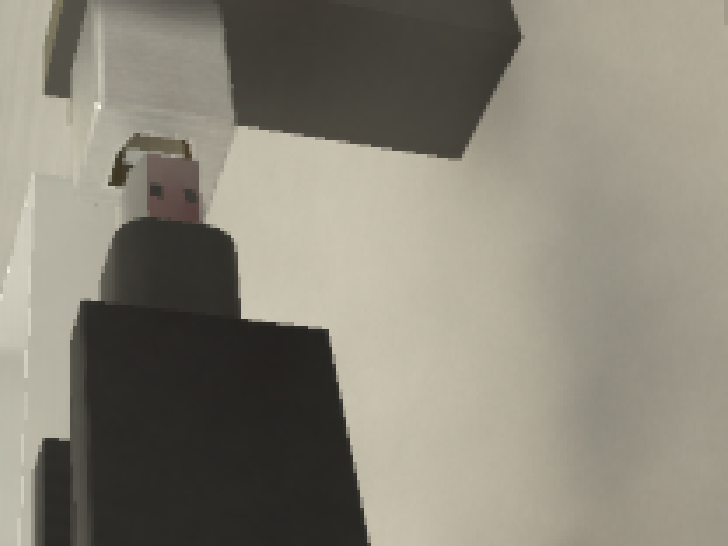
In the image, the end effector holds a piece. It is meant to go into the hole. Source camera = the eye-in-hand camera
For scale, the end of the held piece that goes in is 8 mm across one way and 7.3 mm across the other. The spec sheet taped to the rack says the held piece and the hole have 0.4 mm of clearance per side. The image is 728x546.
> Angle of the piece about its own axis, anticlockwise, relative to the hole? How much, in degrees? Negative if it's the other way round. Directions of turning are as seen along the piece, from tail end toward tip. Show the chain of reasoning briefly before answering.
Across its tip, its midline runs from (127, 174) to (200, 185)
Matched to the hole, that would run from (127, 174) to (200, 185)
So it's rolled about 0°
=> 0
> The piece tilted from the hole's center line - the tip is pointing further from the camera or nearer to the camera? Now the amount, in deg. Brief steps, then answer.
If it were straight, the piece would be seen about 43° from end-on
It's seen about 44° from end-on
Its tail end leans 44 - 43 = 1° further from the camera, so its tip points nearer to the camera
=> Nearer, 1 deg
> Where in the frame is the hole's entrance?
(154, 164)
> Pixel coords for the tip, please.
(164, 179)
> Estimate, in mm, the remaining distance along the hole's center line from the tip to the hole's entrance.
6.5 mm
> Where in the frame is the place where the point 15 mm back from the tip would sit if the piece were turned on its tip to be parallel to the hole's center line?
(172, 282)
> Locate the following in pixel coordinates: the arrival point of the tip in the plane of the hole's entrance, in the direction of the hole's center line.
(161, 139)
